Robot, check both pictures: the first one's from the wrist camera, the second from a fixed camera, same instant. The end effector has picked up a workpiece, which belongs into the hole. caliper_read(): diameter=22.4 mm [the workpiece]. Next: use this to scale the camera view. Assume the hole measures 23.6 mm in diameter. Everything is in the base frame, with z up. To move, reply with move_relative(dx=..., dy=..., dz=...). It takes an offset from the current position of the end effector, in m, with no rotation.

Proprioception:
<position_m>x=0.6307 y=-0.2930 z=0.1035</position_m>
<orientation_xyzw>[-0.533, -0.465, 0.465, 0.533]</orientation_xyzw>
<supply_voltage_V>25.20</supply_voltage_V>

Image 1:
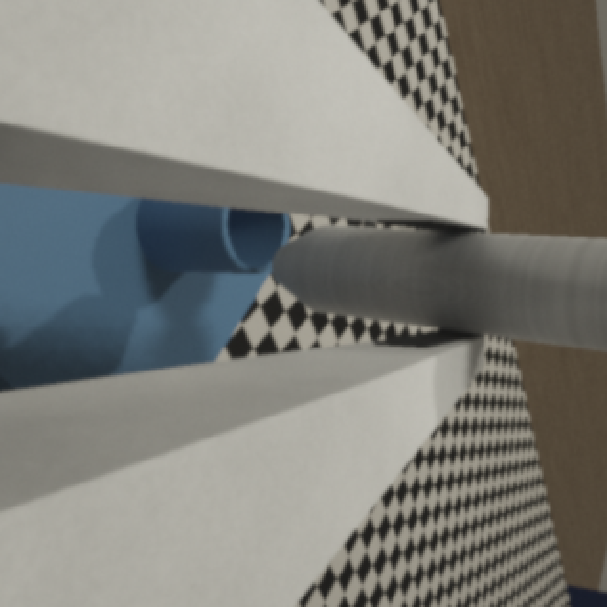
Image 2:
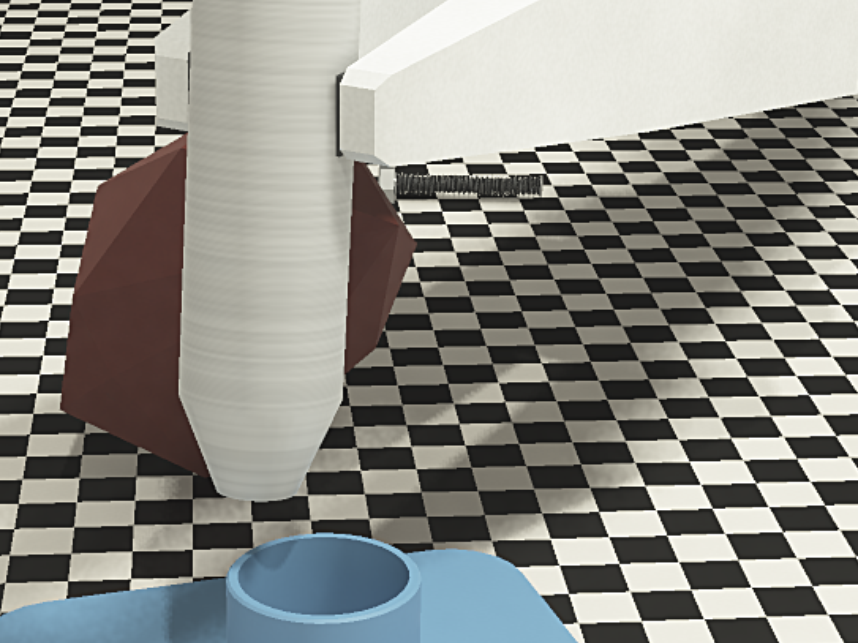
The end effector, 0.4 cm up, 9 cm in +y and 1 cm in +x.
move_relative(dx=0.0100, dy=0.0900, dz=0.0040)

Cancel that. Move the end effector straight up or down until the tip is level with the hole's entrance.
move_relative(dx=0.0000, dy=0.0000, dz=-0.0102)
